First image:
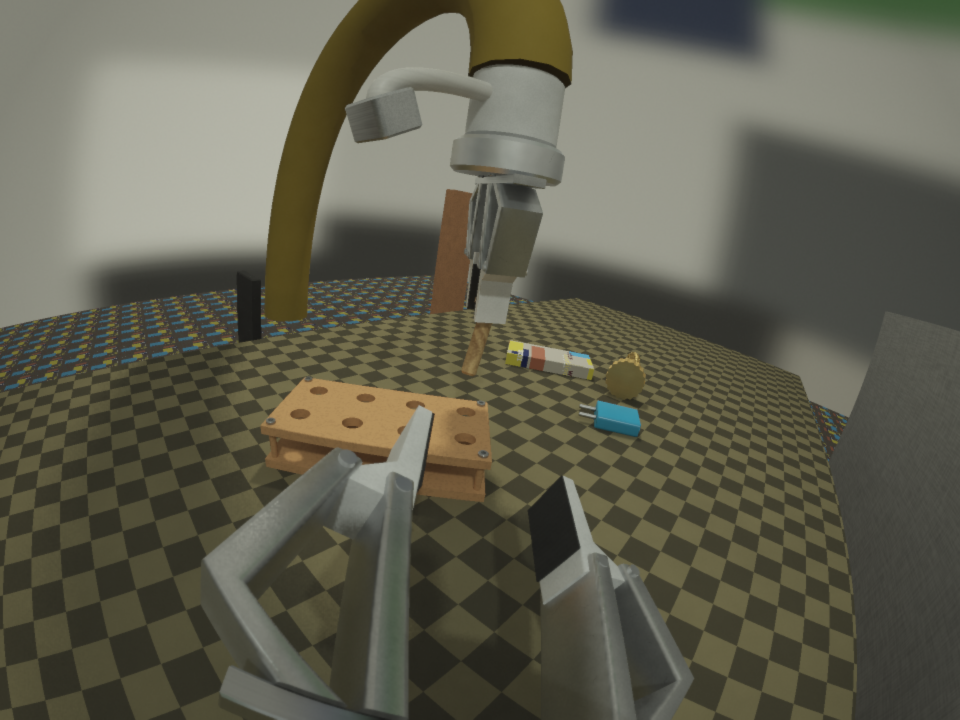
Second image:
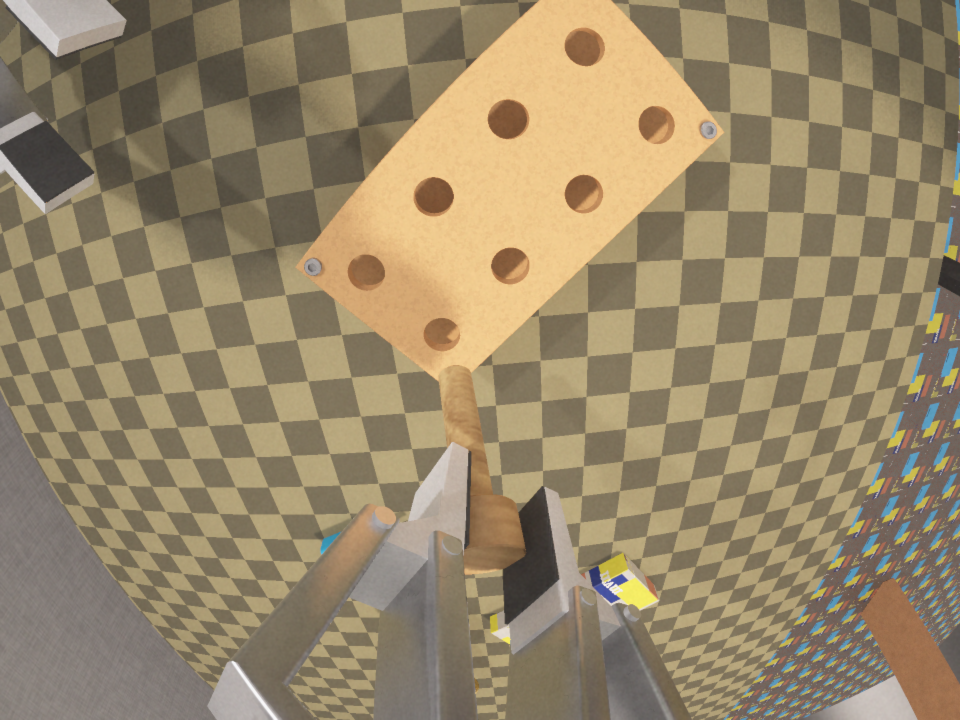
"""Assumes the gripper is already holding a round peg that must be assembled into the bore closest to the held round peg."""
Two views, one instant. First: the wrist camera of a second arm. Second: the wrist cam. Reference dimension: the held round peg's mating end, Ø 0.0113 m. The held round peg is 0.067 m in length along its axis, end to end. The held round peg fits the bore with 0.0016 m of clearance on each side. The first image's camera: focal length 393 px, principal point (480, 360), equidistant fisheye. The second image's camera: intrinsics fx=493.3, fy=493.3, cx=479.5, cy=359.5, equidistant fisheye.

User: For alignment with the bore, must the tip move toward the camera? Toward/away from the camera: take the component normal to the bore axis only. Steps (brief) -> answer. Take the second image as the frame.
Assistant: The second image: tip at (454, 372), bore at (441, 334)
The first image: tip at (467, 374), bore at (466, 411)
Let g be the gap along the axis, d the offset away from the second image's camera, and s the offset to the right in the second image
s ≈ 5.4 mm
In the second image it looks 12.5 mm out along the axis: 0.42 g + 0.91 d - 0.03 s = 12.5
In the first image it looks 27.0 mm out along the axis: 0.88 g + 0.31 d + 0.35 s = 27.0
Solving: g = 28.2 mm, d = 0.9 mm
So: Yes

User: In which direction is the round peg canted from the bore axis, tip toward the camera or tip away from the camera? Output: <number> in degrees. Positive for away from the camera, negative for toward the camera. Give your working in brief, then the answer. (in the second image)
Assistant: Tip at (454, 372)
50 mm back along its center line: (474, 505)
If it were straight, that would be at (451, 466)
The difference has a component of 45.8 px away from the camera
At about 2.71 px/mm, that's 45.8 / 2.71 = 16.9 mm
Its rear end leans asin(16.9 / 50) = 20° that way, so its tip points toward the camera
So: -20

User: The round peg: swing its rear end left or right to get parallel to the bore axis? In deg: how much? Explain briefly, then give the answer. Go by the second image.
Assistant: Tip at (454, 372)
50 mm back along its center line: (474, 505)
If it were straight, that would be at (451, 466)
The difference has a component of 27.4 px right
At about 3.69 px/mm, that's 27.4 / 3.69 = 7.4 mm
Its rear end leans asin(7.4 / 50) = 9° that way, so its tip points left
So: 9° left
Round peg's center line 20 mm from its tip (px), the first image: (476, 348)
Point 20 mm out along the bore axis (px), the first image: (469, 387)
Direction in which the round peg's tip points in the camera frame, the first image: [-0.30, 0.95, 0.00]
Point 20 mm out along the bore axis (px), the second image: (439, 358)
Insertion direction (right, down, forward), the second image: [-0.03, -0.46, 0.89]
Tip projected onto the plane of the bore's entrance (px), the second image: (455, 338)
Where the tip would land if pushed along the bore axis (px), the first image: (462, 408)
